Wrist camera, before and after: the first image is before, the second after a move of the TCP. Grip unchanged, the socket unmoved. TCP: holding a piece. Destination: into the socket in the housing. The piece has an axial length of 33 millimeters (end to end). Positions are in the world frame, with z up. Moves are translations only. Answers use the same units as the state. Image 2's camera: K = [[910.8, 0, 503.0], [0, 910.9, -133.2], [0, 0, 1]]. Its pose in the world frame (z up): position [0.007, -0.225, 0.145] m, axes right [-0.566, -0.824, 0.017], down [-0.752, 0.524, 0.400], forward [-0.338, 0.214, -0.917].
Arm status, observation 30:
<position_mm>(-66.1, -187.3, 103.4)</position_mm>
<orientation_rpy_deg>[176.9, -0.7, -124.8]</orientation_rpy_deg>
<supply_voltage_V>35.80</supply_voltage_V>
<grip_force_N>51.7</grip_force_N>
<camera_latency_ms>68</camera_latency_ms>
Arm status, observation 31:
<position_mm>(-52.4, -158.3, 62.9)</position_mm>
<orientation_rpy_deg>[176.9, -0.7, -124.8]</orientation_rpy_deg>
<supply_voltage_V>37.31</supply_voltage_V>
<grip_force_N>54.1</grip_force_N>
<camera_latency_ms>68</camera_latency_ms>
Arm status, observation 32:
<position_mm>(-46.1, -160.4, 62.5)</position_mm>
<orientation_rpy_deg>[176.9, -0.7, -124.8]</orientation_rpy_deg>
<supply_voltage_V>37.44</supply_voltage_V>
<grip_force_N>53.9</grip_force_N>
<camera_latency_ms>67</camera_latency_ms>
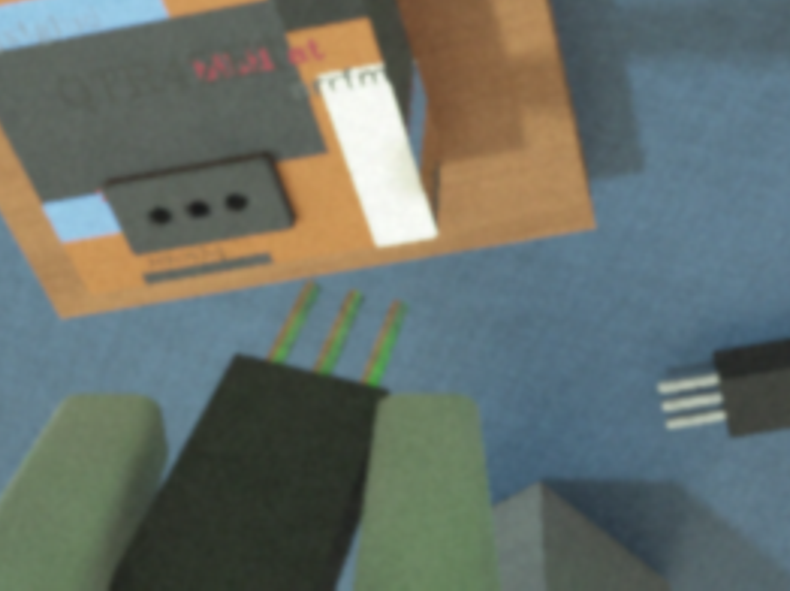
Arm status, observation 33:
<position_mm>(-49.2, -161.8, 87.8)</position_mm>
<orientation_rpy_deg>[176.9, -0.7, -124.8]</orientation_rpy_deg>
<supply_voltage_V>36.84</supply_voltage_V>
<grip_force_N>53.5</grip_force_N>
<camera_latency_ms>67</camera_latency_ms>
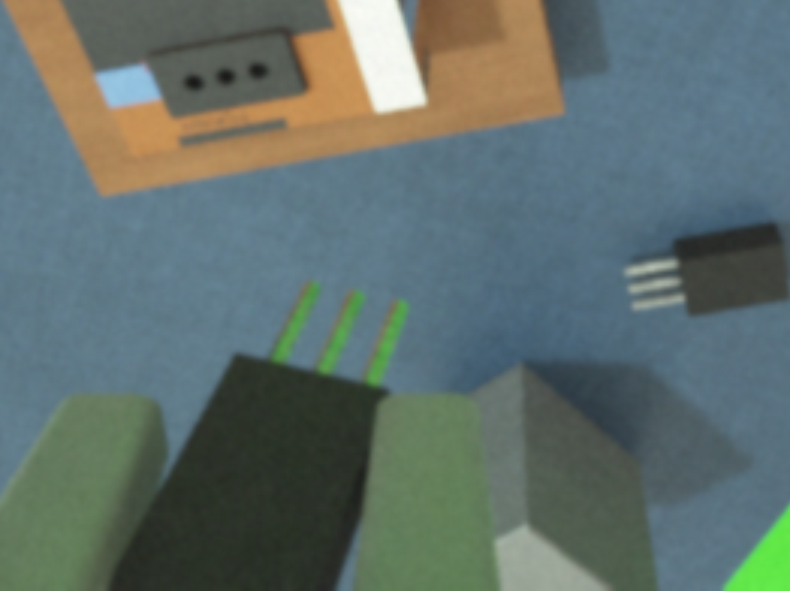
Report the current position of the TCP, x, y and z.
(-49.2, -161.8, 87.8)
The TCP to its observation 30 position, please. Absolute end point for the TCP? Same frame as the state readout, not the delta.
(-66.1, -187.3, 103.4)
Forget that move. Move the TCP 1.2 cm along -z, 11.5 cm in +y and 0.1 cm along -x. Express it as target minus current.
(-1.0, 115.0, -12.0)
